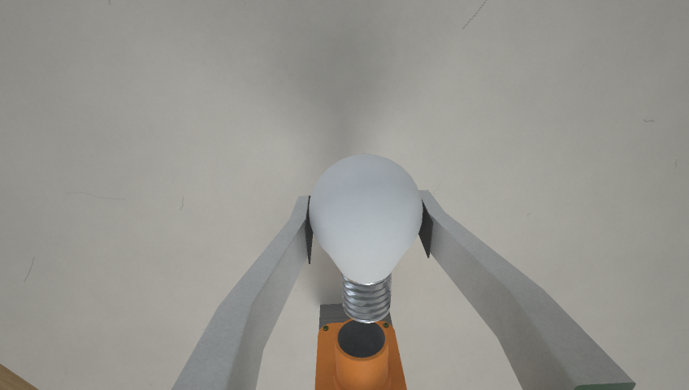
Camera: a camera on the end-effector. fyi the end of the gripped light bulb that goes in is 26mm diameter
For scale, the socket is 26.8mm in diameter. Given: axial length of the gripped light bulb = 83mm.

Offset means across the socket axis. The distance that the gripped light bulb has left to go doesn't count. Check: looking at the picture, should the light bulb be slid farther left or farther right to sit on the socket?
Farther left
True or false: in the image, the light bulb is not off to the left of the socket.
True
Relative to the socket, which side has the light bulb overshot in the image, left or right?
Right
